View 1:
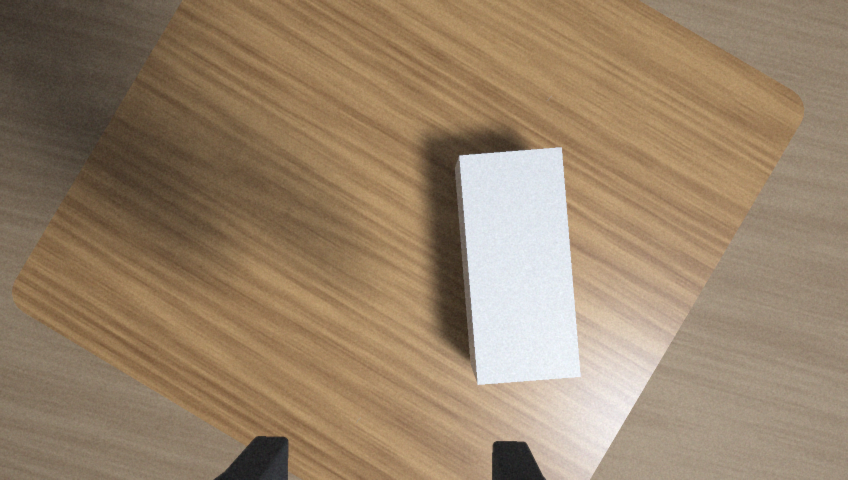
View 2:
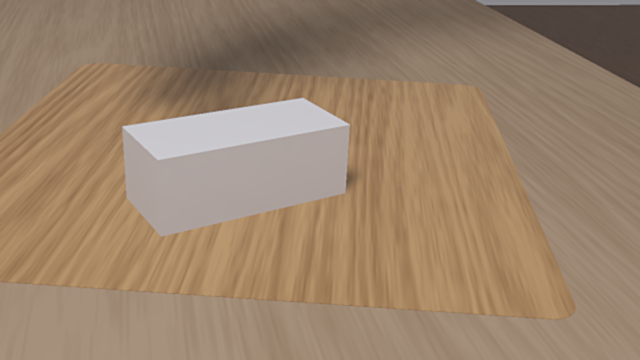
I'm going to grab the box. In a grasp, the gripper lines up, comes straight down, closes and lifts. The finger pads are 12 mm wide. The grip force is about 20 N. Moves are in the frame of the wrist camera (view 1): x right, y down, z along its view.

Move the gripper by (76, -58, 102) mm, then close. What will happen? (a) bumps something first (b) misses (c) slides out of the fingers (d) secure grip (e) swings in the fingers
a

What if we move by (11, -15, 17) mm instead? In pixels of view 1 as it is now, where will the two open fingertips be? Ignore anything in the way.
(335, 395) and (519, 399)
